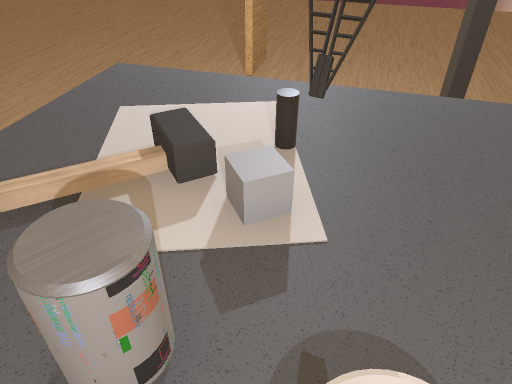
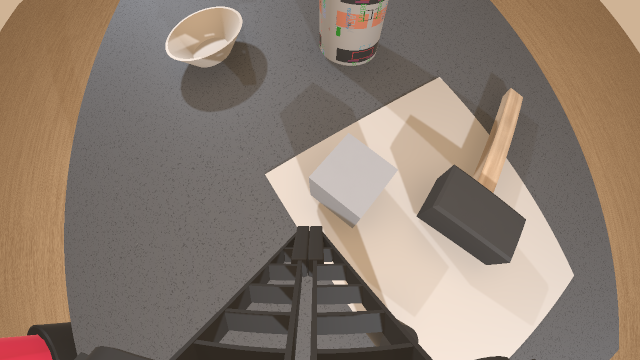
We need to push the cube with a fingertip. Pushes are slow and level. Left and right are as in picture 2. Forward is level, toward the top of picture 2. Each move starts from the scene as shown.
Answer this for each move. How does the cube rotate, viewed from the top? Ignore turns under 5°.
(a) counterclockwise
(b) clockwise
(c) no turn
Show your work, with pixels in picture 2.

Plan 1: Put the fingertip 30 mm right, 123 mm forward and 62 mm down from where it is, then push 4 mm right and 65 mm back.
Center of mass: [350, 183]
Path: [345, 107] to [353, 173]
The line of the push goes through the center of mass.
That leaves almost no lever to turn it.
Answer: c

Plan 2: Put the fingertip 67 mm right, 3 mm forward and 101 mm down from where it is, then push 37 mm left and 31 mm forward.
Center of mass: [350, 183]
Path: [385, 242] to [345, 210]
Looking along the push, its line passes 18 mm left of the center of mass.
Pushing on the left turns it clockwise.
Answer: b

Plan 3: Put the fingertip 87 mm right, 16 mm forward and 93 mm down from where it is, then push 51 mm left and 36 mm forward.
Center of mass: [350, 183]
Path: [407, 226] to [352, 189]
The line of the push goes through the center of mass.
That leaves almost no lever to turn it.
Answer: c
